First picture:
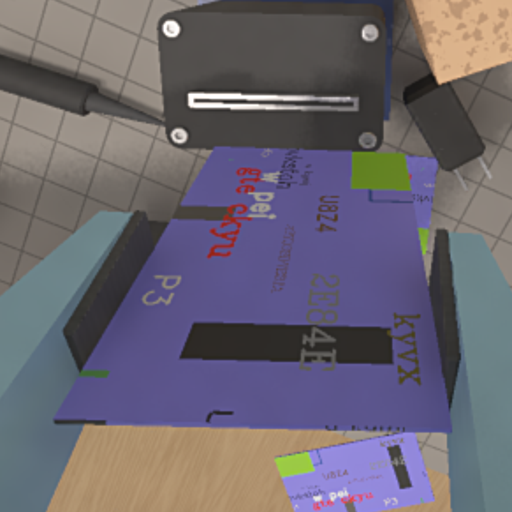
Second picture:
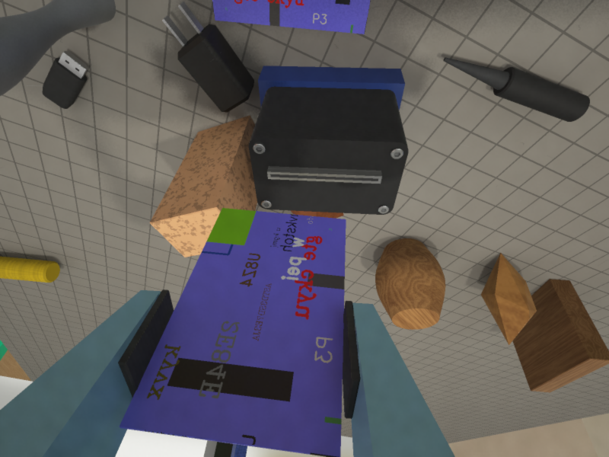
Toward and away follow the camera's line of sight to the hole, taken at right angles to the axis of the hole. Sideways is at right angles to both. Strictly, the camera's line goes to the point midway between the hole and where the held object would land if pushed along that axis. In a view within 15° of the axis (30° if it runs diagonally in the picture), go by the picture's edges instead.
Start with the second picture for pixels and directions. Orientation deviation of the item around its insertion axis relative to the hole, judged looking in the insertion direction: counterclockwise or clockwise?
clockwise
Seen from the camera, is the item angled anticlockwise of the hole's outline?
No
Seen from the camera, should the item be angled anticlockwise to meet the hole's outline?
Yes
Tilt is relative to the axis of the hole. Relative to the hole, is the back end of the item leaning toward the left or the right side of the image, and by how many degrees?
Toward the left side, 2 degrees
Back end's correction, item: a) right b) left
a
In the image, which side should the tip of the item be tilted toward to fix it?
Left
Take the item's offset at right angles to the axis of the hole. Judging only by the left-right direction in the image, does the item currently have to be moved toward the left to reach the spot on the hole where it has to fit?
No
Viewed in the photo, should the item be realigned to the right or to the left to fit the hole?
Right
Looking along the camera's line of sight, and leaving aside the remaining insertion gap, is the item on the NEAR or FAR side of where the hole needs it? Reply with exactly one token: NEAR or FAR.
NEAR
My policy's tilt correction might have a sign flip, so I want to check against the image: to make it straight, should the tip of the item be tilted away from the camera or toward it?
The tip should be tilted toward the camera.
